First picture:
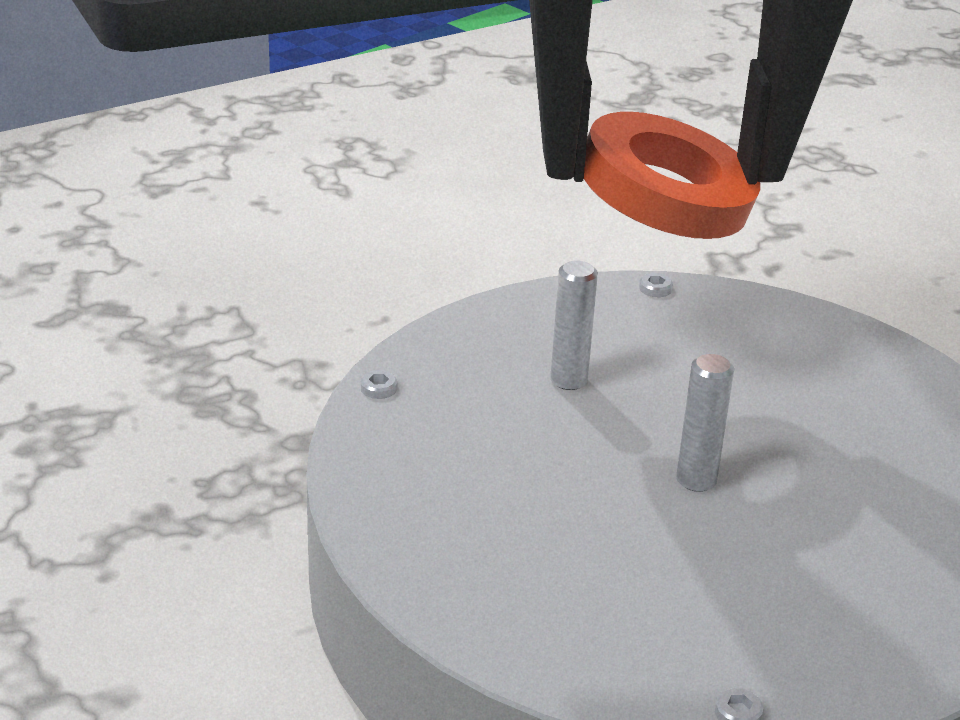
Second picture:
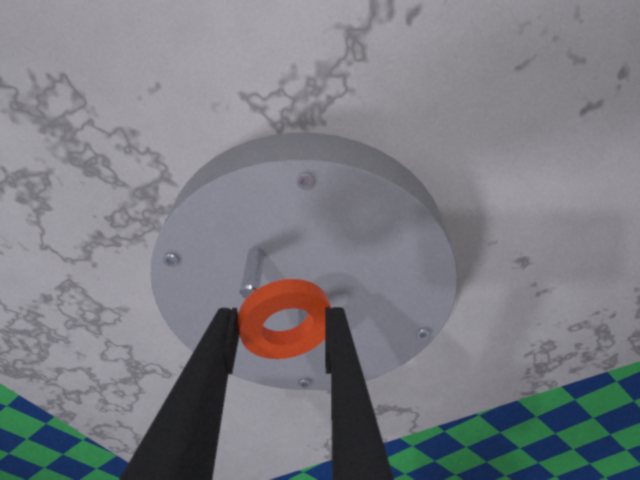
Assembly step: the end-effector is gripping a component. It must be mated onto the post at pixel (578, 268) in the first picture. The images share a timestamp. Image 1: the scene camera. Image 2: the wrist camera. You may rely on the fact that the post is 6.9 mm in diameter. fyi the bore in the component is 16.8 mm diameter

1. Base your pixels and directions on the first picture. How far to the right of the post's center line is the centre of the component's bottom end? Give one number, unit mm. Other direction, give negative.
+13
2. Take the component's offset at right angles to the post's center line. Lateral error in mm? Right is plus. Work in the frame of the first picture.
13 mm
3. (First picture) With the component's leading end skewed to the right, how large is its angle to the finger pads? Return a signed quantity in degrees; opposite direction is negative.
-14.2
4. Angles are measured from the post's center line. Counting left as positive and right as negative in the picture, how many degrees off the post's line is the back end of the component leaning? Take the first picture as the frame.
-14.2°
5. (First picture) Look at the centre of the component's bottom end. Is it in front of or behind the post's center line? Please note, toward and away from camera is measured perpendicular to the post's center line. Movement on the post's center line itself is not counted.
behind
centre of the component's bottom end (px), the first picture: [662, 189]
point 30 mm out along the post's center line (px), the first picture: [592, 111]
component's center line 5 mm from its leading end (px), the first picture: [672, 165]
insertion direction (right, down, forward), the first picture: [-0.04, 0.83, 0.56]
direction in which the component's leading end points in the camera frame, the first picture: [-0.28, 0.79, 0.55]
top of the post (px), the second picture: [248, 294]
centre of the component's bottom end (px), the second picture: [284, 313]
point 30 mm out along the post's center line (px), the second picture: [236, 360]
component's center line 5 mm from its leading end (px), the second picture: [287, 324]
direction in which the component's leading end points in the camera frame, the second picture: [-0.25, -0.60, 0.76]
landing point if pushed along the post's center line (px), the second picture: [286, 285]
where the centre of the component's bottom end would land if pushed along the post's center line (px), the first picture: [654, 258]
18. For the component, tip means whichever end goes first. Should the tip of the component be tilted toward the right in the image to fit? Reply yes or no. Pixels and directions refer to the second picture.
yes
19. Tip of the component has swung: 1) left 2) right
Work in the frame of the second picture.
1
